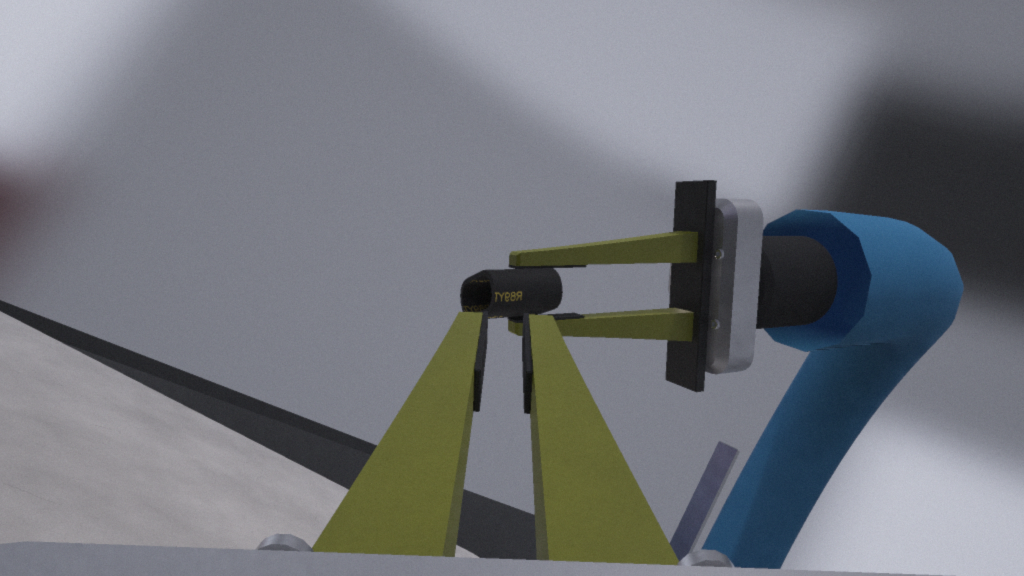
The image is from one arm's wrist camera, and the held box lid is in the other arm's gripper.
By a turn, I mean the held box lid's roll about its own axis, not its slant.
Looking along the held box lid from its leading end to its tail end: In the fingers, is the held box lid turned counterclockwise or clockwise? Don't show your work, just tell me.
Counterclockwise
